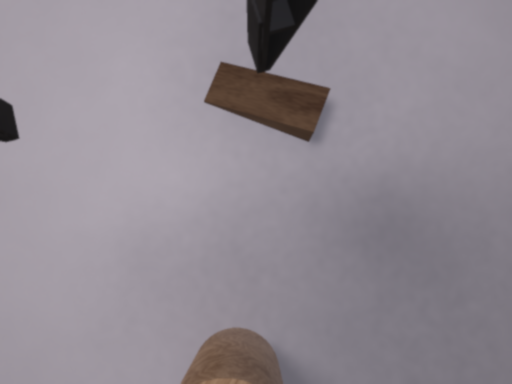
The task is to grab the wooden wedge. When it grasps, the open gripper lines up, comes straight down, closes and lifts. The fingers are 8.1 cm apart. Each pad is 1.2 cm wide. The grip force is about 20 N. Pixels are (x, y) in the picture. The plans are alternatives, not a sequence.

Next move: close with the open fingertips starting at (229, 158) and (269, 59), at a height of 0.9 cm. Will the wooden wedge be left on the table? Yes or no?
No

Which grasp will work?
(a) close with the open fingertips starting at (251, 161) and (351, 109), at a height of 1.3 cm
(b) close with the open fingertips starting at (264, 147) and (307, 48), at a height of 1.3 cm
(b)

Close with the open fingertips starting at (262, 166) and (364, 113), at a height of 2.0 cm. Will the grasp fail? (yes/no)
yes

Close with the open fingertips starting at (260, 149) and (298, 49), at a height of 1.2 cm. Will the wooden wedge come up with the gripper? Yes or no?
Yes

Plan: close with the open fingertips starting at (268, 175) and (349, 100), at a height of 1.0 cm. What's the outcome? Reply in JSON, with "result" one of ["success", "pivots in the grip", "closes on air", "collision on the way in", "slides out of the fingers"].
{"result": "slides out of the fingers"}

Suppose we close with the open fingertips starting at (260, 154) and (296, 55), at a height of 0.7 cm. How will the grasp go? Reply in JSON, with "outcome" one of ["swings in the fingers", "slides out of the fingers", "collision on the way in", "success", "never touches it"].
{"outcome": "success"}

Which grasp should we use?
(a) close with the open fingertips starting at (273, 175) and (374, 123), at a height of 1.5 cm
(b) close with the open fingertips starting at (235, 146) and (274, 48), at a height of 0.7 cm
(b)

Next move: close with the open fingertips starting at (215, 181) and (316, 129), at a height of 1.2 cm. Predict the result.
A finger hits the wooden wedge on the way in.

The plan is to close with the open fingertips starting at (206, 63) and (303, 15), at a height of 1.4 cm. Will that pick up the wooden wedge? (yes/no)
no

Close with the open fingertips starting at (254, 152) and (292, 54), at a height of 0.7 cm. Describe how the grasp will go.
It's held firmly, and lifts cleanly.
